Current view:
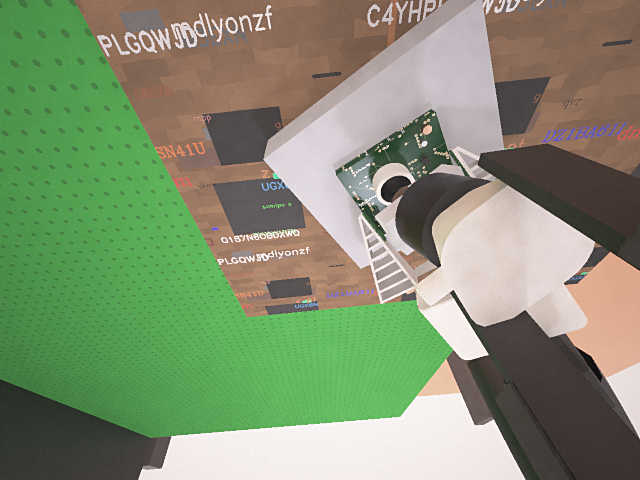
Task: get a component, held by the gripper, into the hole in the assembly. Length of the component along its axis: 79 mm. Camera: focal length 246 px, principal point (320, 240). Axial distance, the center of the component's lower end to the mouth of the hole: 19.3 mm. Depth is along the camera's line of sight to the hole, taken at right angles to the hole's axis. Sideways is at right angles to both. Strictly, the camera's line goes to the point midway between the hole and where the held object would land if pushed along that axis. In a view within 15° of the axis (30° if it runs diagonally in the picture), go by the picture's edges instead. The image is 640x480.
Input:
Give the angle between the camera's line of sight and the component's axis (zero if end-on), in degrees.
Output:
32°
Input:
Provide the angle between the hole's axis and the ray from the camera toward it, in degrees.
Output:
37°
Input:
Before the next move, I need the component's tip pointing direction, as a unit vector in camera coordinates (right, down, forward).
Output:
[-0.19, -0.36, 0.92]
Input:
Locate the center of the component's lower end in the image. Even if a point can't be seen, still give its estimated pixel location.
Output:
(406, 202)
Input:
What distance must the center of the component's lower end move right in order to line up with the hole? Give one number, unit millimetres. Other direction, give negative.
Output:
-1.9
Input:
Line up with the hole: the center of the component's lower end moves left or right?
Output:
Left
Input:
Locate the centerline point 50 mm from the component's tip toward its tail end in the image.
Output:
(462, 226)
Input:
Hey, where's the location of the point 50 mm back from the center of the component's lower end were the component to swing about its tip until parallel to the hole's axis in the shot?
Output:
(439, 259)
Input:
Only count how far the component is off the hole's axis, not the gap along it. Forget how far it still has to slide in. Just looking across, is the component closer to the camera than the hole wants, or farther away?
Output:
closer
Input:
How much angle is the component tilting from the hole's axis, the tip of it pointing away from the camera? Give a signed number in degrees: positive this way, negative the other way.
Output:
13
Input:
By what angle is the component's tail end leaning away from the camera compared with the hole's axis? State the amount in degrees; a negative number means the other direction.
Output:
-13
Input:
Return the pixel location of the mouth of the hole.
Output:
(395, 189)
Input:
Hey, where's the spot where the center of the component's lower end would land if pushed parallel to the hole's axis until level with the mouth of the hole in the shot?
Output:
(397, 186)
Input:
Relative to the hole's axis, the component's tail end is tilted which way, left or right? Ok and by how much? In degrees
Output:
Right, 18°
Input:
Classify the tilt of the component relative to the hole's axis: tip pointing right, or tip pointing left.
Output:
Left
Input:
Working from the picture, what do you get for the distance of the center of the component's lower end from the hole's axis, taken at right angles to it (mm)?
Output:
2.5 mm
